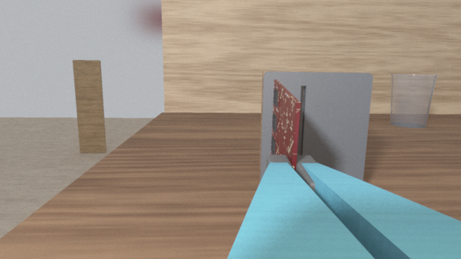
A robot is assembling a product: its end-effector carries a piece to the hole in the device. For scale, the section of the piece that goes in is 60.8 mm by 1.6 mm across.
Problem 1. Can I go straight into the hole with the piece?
No. Swing the piece's tail end 4 degrees left and 6 degrees toward the top of the picture, pivoting on its leading end. Shift the piece 0.0189 m right and 0.0054 m toward the bottom of the picture. Then guide it straight in.
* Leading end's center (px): [272, 129]
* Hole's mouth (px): [301, 134]
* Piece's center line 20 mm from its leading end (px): [277, 139]
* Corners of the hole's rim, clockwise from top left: [301, 86], [306, 86], [300, 179], [296, 179]
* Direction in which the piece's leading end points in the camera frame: [0.00, -0.28, 0.96]
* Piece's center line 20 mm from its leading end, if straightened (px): [274, 135]
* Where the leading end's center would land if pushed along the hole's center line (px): [271, 125]
